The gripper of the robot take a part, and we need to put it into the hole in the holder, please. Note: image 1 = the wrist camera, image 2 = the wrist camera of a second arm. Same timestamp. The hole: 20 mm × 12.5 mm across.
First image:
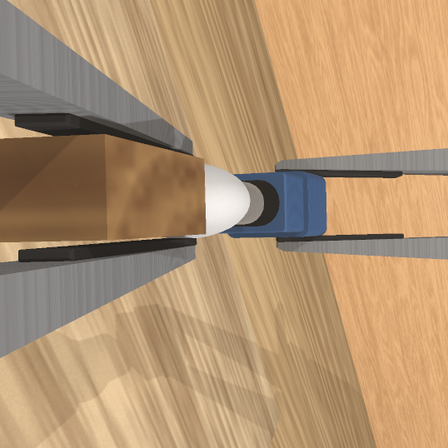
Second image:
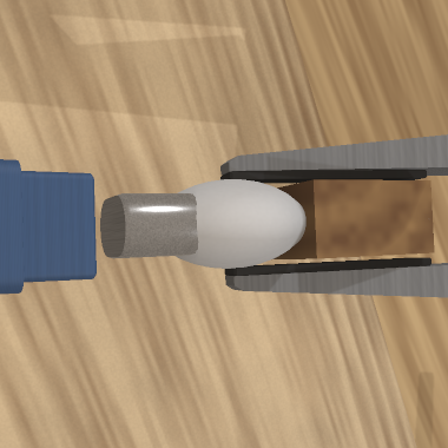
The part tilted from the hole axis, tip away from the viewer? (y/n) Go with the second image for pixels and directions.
Yes

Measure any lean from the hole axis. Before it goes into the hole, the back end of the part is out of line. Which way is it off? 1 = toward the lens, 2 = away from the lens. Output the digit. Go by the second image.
1

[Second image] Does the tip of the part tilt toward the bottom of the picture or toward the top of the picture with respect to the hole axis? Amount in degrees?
1.0° down

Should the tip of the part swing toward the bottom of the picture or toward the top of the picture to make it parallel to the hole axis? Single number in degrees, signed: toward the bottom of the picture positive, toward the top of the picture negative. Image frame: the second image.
-1.0

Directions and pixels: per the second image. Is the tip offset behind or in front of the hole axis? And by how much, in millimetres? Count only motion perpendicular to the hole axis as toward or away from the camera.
0.0 mm

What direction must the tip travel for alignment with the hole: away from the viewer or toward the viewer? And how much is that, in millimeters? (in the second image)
0.0 mm
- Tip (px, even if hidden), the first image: [231, 203]
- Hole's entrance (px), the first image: [245, 203]
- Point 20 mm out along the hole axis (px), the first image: [199, 200]
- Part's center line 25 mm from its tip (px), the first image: [177, 199]
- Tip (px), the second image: [112, 227]
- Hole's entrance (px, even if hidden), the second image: [71, 229]
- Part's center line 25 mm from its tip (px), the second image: [244, 223]
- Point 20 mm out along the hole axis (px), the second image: [179, 228]
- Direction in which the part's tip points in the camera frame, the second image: [-0.91, 0.03, -0.41]
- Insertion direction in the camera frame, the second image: [-0.85, 0.01, -0.52]
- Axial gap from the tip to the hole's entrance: 7.1 mm
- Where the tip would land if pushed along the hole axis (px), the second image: [71, 227]
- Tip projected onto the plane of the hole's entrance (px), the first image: [245, 204]
